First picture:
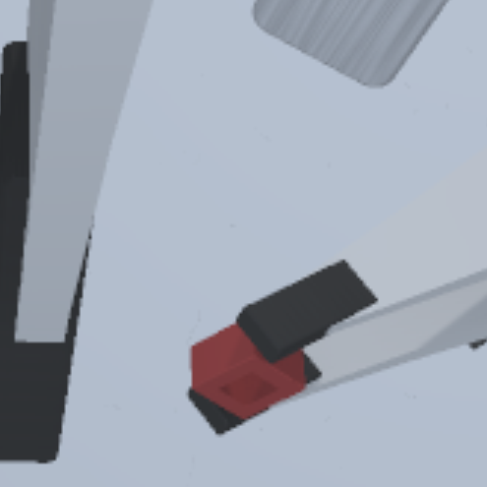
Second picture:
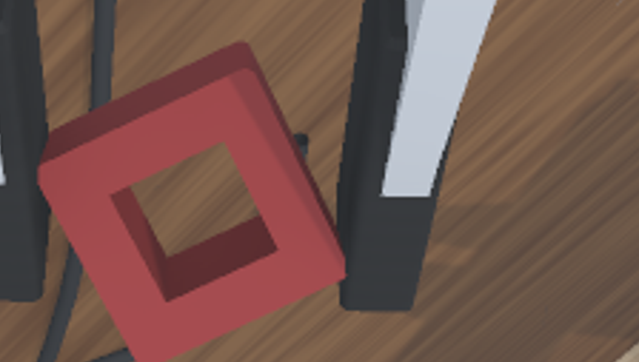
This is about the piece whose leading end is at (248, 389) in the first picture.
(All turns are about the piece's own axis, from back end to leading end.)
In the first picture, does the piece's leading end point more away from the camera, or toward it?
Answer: Toward
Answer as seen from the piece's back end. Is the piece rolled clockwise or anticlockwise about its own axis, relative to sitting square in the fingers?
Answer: Anticlockwise
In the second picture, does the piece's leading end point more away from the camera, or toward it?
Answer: Away
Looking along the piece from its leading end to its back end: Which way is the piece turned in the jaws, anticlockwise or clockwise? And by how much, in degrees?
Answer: Clockwise, 28 deg
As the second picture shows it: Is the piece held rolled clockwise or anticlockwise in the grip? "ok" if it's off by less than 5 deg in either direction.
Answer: Anticlockwise
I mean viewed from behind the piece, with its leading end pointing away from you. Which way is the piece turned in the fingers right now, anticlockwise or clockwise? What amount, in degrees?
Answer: Anticlockwise, 28 deg
